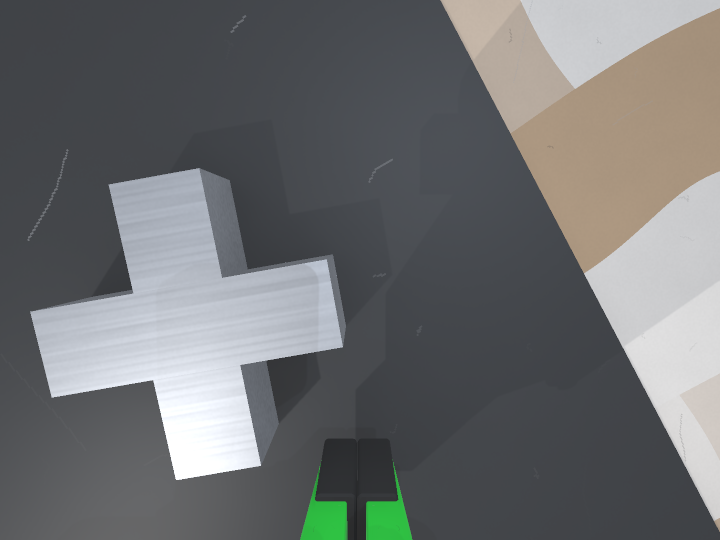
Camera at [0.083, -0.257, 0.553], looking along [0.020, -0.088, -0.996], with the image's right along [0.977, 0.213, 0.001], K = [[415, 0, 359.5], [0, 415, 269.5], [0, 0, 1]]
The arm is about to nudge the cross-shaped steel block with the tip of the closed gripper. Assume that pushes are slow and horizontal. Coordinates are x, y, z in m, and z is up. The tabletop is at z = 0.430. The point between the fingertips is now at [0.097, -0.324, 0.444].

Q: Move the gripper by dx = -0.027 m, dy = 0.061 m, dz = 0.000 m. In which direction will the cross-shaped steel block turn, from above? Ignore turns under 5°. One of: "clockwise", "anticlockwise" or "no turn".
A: anticlockwise

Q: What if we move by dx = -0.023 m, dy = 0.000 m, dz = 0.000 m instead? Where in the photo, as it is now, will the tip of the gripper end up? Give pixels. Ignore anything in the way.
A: [276, 466]

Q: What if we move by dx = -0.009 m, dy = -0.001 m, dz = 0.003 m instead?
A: [323, 485]
